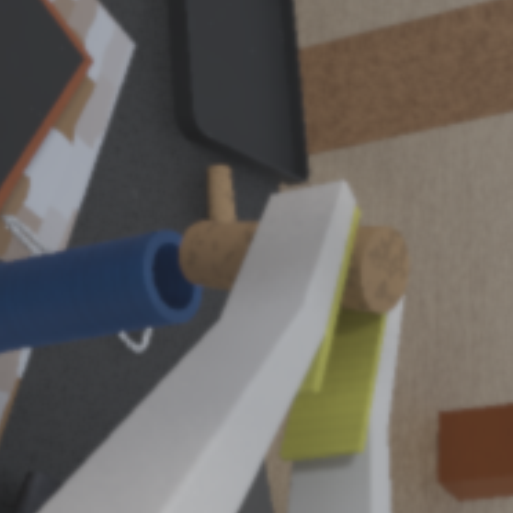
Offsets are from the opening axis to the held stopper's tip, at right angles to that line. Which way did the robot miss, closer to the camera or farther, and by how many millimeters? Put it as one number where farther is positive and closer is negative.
-11.3 mm
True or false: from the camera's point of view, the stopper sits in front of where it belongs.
True
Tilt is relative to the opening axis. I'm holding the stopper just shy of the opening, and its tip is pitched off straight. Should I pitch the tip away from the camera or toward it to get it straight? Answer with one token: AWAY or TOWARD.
TOWARD
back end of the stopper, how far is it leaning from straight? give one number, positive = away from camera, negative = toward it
-14°
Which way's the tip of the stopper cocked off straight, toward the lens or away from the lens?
Away
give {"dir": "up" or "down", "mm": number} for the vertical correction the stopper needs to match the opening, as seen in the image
{"dir": "down", "mm": 3.5}
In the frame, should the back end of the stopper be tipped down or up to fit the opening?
up
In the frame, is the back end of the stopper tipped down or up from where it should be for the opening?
down
